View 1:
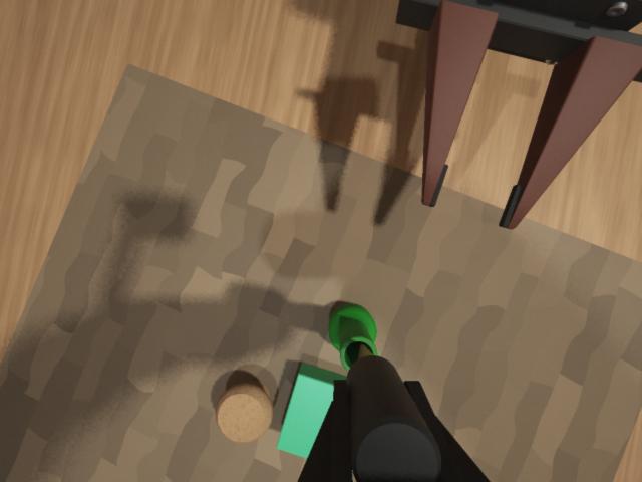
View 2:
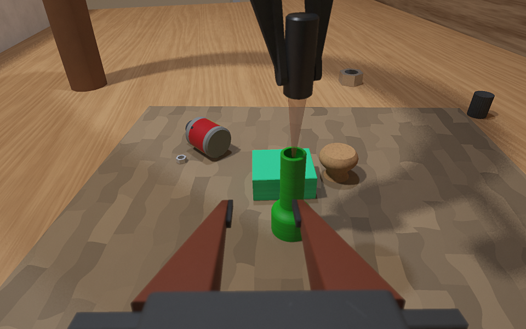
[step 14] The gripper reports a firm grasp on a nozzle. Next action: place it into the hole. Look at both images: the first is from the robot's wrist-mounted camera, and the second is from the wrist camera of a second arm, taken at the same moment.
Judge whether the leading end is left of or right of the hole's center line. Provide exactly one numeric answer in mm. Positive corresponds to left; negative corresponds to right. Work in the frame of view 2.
0

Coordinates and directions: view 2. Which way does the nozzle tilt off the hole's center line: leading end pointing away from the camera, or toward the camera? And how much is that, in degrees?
Away, 0.3°

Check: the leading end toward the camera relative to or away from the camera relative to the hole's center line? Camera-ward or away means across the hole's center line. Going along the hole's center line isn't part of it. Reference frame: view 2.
Toward

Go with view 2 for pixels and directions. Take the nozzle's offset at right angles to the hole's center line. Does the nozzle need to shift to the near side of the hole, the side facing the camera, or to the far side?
far

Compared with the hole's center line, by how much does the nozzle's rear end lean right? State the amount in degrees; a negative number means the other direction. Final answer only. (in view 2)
1.1
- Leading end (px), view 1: (362, 347)
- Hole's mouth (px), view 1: (359, 356)
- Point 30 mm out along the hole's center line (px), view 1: (365, 379)
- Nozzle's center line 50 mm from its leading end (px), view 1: (374, 388)
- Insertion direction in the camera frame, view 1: [0.04, 0.03, 1.00]
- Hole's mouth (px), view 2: (293, 153)
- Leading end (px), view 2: (293, 156)
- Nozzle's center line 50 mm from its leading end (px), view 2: (298, 85)
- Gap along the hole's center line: 0 mm
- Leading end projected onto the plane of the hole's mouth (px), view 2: (293, 156)
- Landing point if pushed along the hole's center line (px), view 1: (362, 346)

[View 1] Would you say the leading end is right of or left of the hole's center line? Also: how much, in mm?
Right, 3 mm
